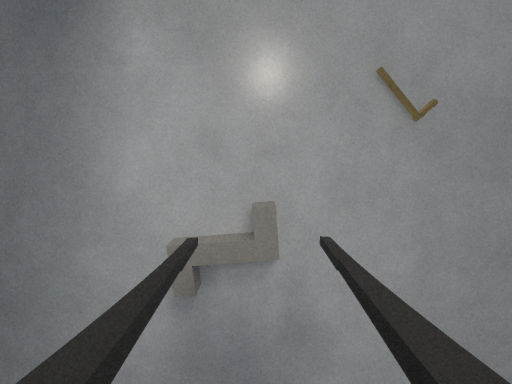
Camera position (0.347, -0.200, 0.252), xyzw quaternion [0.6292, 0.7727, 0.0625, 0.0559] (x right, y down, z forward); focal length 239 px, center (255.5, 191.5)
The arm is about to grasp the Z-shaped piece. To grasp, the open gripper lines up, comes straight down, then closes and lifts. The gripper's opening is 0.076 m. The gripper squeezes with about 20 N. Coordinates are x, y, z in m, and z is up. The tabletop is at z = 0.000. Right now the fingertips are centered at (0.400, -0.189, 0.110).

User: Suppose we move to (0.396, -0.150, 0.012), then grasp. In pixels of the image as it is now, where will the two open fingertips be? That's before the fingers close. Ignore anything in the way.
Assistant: (258, 209) and (333, 208)

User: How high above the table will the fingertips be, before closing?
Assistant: 0.012 m

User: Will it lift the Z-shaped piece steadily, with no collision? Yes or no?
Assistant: No
